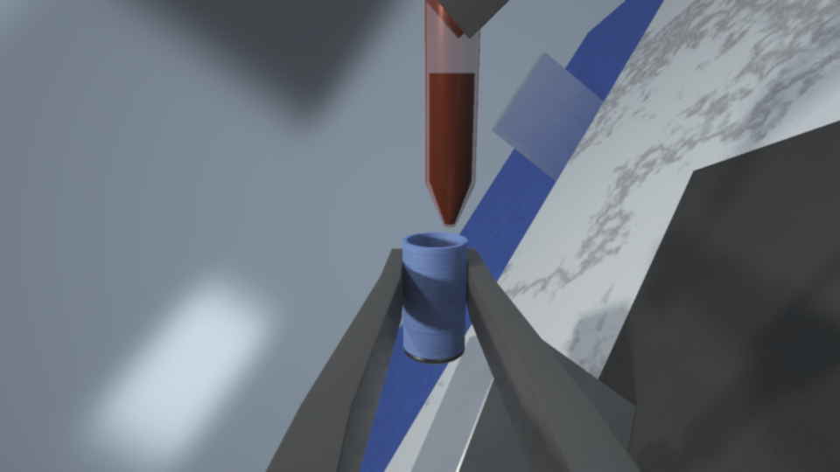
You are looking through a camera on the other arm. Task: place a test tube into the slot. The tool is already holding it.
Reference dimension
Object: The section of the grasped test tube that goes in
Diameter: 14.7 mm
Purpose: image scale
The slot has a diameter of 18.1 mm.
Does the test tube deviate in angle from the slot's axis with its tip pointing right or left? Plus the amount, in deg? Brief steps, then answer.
Tip at (449, 225)
50 mm back along its center line: (452, 49)
If it were straight, that would be at (452, 51)
The difference has a component of 0.3 px left
At about 3.65 px/mm, that's 0.3 / 3.65 = 0.1 mm
Its rear end leans asin(0.1 / 50) = 0° that way
Answer: 0°
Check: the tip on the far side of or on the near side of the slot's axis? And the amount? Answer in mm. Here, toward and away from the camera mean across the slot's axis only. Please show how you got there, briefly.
Tip at (449, 225), slot at (434, 239)
Gap along the axis ≈ 5.8 mm
Pushed straight in, it lands at (449, 244)
Its miss has a component of 4.2 px to the near side
Scale that way ≈ 0.83 px/mm
Offset = 4.2 / 0.83 = 5.1 mm
Answer: near side, 5.1 mm
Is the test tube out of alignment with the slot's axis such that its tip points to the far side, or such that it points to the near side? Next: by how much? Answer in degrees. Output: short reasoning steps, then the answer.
Tip at (449, 225)
50 mm back along its center line: (452, 49)
If it were straight, that would be at (452, 51)
The difference has a component of 2.0 px to the near side
At about 0.46 px/mm, that's 2.0 / 0.46 = 4.3 mm
Its rear end leans asin(4.3 / 50) = 5° that way, so its tip points to the far side
Answer: far side, 5°
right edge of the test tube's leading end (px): (455, 225)
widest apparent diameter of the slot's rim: 57 px
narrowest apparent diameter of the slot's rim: 15 px
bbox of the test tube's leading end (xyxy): [443, 223, 455, 227]
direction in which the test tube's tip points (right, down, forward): [0.01, 0.94, 0.33]
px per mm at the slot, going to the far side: 0.8
